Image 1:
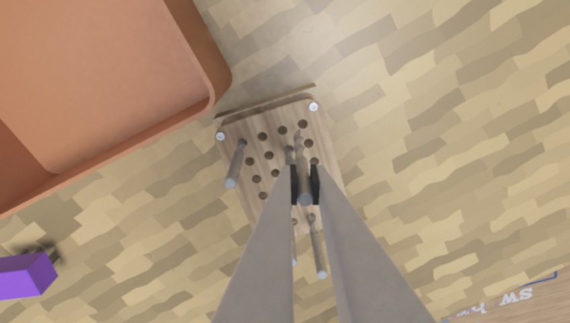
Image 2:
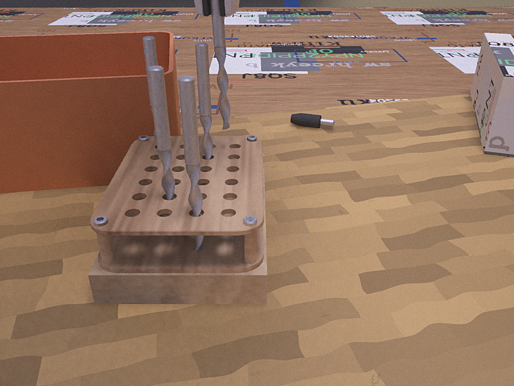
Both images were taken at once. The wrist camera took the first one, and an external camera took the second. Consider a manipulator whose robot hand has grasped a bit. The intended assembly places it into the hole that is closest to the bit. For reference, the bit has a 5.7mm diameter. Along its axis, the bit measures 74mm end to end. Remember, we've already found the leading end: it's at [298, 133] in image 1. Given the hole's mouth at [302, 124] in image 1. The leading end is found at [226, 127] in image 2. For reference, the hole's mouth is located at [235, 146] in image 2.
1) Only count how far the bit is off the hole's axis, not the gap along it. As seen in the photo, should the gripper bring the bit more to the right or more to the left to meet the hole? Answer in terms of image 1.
It should bring it more to the right.
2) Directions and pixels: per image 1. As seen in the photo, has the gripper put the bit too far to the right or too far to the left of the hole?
It has put it too far to the left.
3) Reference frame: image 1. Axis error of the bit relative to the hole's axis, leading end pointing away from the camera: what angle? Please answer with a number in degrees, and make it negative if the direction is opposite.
-1
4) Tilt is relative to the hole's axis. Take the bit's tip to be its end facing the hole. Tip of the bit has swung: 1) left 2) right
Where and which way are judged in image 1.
2
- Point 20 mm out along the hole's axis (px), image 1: [305, 134]
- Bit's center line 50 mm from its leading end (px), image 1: [302, 171]
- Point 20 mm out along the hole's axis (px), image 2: [234, 110]
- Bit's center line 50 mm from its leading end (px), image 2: [218, 26]
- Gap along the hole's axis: 0.0110 m
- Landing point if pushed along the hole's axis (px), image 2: [226, 147]
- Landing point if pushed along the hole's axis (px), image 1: [296, 128]
